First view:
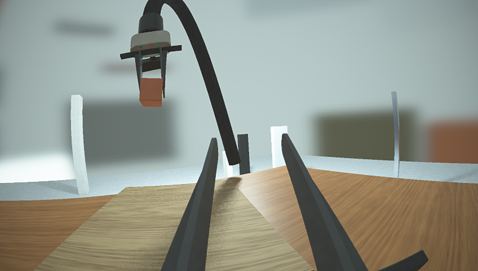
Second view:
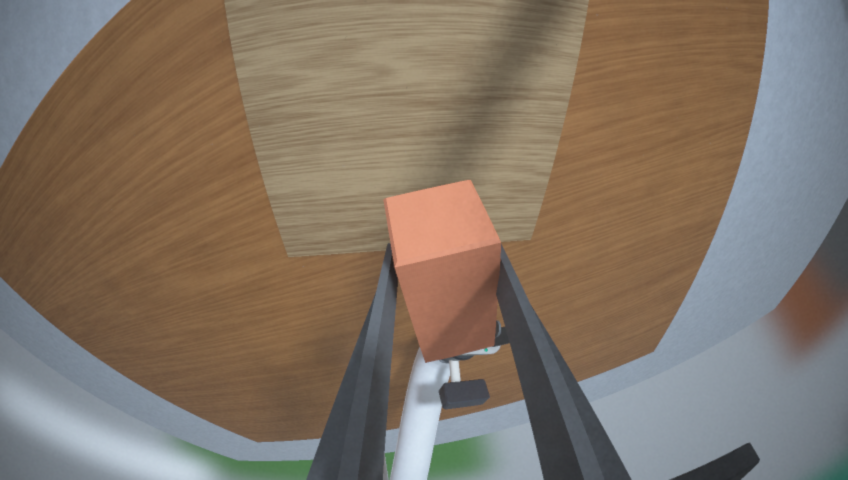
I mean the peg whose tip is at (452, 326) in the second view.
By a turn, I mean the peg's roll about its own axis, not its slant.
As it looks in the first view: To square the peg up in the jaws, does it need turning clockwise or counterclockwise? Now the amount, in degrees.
9 deg counterclockwise
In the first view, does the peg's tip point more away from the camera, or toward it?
toward
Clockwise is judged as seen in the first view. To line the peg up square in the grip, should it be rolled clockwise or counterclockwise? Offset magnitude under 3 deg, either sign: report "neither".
counterclockwise
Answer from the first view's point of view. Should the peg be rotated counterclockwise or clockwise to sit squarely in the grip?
counterclockwise
